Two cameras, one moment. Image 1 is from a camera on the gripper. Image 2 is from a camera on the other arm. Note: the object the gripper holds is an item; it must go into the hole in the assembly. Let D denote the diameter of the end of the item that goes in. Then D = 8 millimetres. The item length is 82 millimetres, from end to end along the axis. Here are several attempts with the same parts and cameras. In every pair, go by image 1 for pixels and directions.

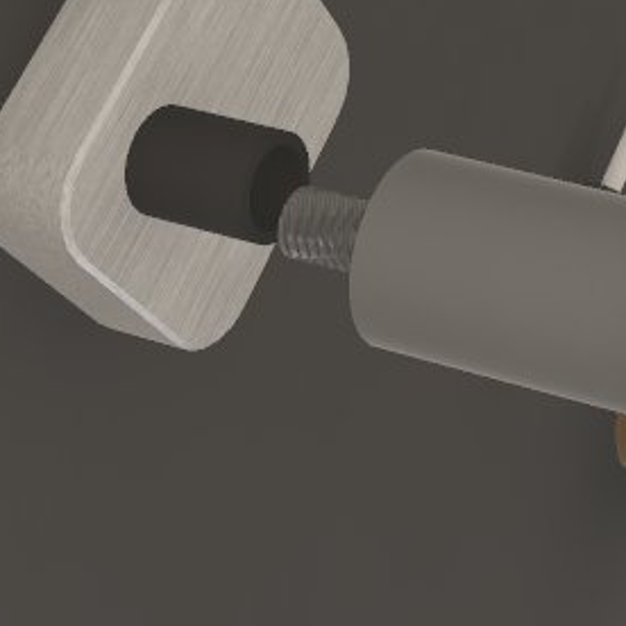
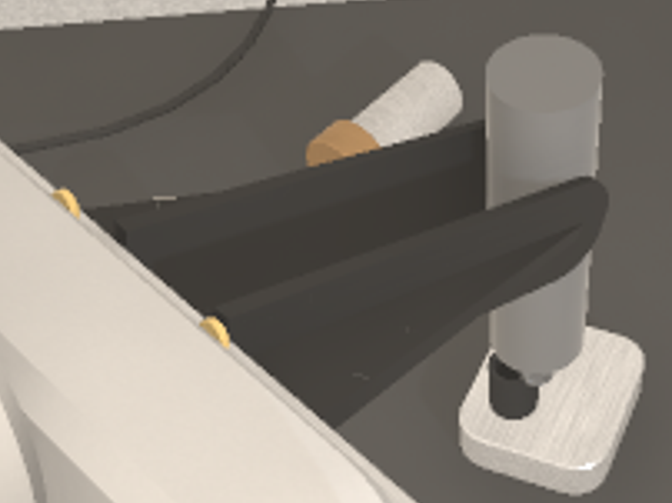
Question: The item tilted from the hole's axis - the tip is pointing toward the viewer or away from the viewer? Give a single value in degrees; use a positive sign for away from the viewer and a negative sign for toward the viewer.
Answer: 0
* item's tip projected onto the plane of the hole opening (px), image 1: [296, 221]

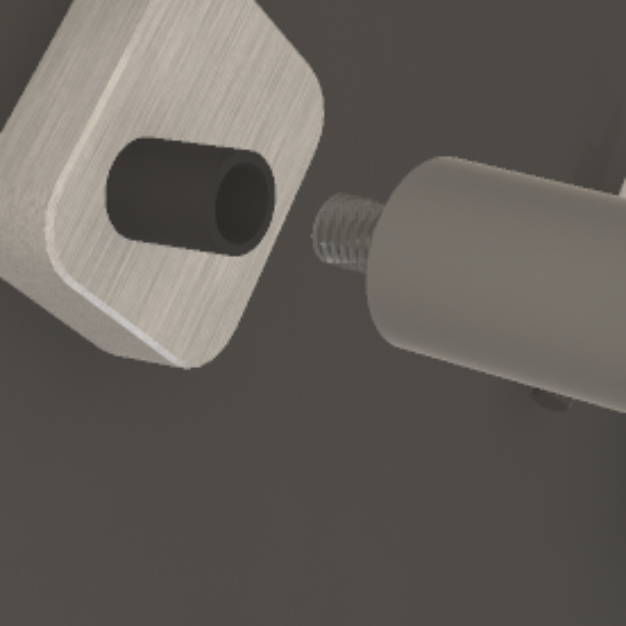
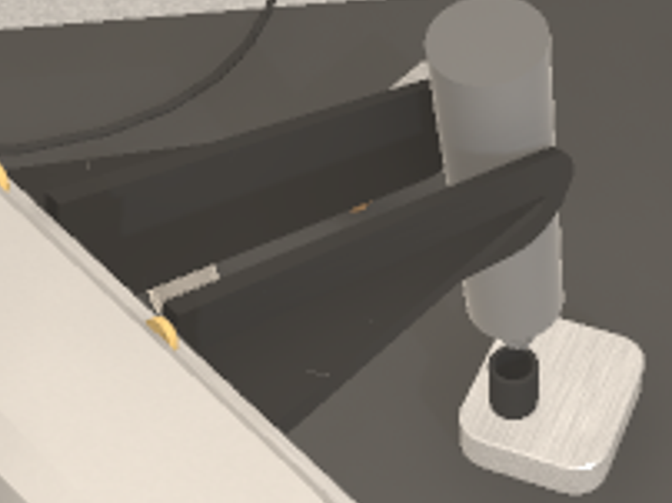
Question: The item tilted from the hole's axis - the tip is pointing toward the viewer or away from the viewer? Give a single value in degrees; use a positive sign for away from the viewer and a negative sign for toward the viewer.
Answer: 4
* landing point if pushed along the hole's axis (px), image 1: [246, 214]

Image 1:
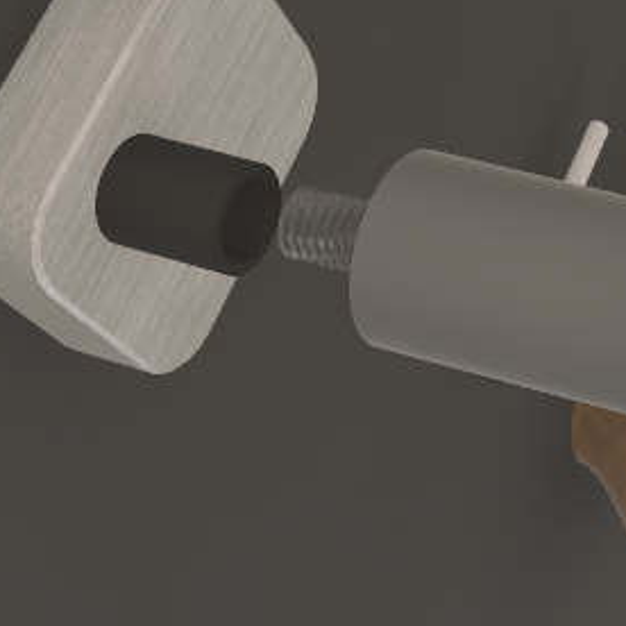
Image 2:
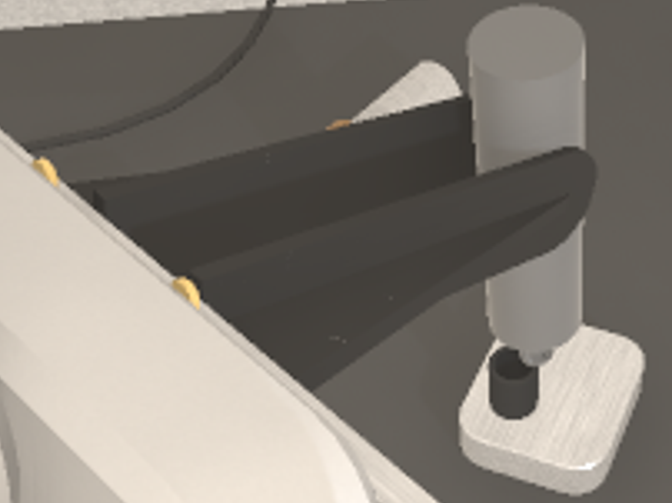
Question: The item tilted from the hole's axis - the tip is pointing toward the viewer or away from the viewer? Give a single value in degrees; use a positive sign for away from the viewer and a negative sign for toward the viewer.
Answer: 2
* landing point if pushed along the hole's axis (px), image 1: [276, 215]
